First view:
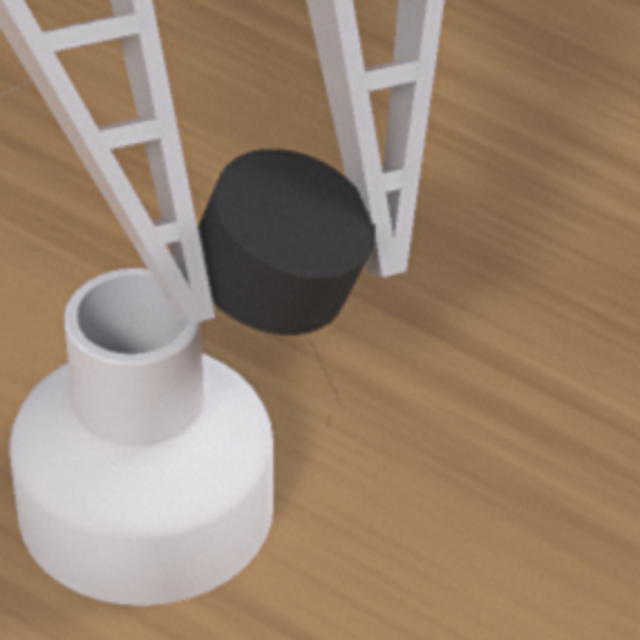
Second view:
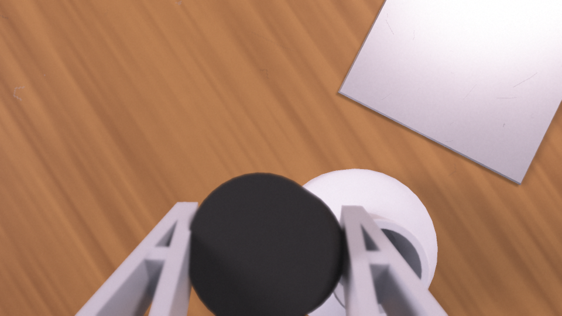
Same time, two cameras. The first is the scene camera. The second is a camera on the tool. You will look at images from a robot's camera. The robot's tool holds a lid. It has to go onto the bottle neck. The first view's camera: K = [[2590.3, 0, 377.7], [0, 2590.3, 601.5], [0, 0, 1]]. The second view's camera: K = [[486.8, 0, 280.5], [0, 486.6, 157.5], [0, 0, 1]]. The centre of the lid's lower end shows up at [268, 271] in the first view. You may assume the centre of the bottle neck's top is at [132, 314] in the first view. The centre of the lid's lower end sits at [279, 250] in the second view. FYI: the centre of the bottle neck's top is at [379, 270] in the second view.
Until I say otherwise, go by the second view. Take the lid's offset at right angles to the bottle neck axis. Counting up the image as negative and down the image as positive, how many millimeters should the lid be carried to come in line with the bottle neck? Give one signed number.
+5.0 mm
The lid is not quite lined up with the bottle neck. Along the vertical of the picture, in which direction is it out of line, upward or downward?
Upward
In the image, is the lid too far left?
Yes
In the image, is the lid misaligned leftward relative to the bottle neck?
Yes
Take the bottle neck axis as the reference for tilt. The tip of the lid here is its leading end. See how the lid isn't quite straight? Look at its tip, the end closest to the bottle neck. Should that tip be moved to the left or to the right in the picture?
Left
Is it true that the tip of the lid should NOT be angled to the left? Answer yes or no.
no
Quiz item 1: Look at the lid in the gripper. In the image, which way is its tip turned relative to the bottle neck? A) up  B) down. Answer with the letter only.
B
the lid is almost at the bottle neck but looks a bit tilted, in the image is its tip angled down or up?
its tip is angled down.
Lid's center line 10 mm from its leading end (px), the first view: [288, 228]
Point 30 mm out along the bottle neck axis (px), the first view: [122, 165]
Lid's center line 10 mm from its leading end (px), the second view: [263, 249]
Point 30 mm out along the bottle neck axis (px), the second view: [423, 311]
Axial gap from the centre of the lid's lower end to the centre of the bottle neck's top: 6.7 mm
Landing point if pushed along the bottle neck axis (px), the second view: [279, 245]
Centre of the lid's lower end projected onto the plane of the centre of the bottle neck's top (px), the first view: [268, 303]
